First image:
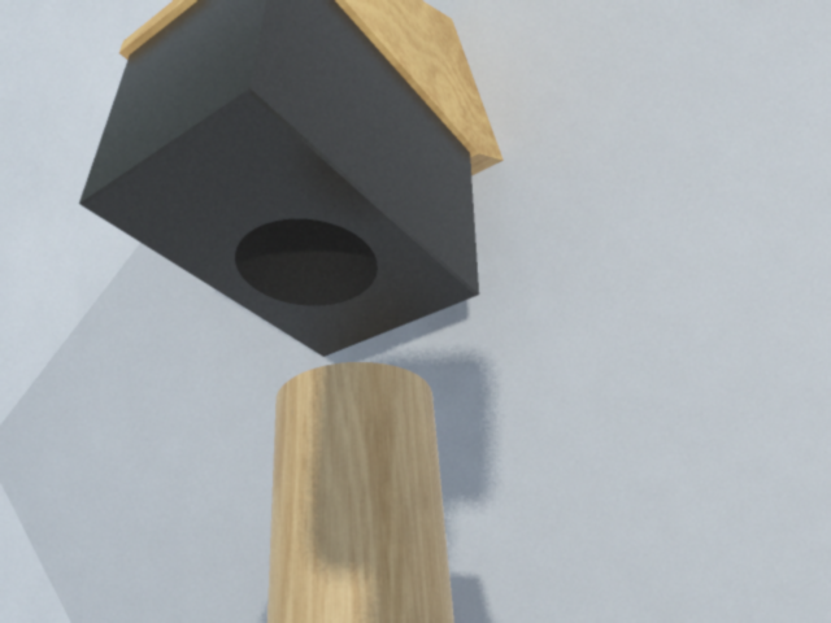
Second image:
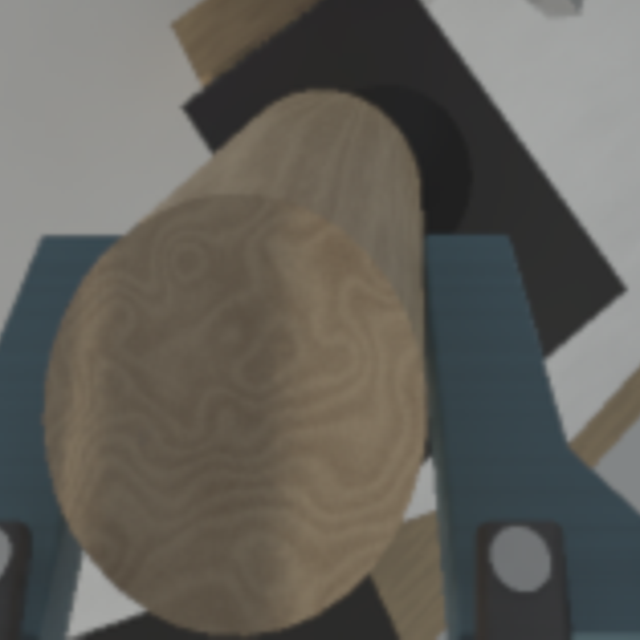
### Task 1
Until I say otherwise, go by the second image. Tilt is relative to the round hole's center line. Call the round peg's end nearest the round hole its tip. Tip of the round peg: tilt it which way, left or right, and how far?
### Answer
4° to the left
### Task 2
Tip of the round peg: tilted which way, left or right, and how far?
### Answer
4° to the right
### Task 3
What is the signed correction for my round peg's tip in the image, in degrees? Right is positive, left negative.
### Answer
-4°
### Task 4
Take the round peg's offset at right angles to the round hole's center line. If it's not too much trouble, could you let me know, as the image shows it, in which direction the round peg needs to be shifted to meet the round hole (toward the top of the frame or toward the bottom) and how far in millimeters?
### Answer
Toward the bottom of the frame, 2 mm
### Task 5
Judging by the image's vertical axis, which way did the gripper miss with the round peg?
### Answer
Up
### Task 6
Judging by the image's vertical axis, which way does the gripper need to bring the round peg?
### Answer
Down
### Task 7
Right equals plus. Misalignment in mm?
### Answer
-12 mm
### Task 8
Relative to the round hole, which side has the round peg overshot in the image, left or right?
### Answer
Left
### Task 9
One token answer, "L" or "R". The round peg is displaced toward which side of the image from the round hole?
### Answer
L
